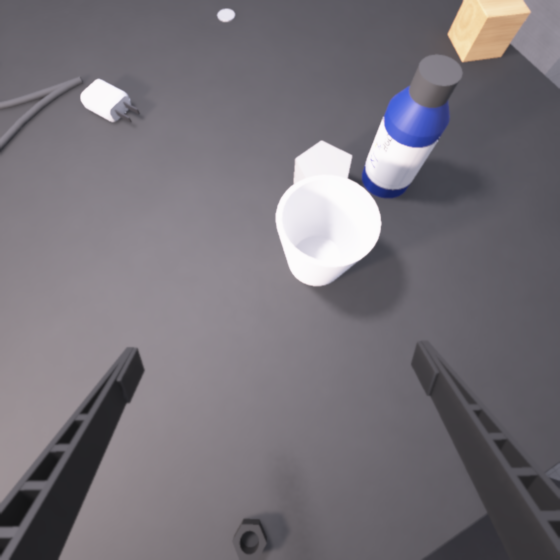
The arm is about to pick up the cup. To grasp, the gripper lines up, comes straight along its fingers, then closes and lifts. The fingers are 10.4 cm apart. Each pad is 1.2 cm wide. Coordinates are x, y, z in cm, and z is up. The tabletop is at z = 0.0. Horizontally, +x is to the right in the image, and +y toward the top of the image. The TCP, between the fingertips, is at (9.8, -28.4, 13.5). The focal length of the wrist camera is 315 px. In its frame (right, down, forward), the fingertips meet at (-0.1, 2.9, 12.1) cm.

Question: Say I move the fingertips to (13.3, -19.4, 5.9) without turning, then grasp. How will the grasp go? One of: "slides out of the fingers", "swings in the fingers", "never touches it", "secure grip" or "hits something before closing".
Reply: secure grip
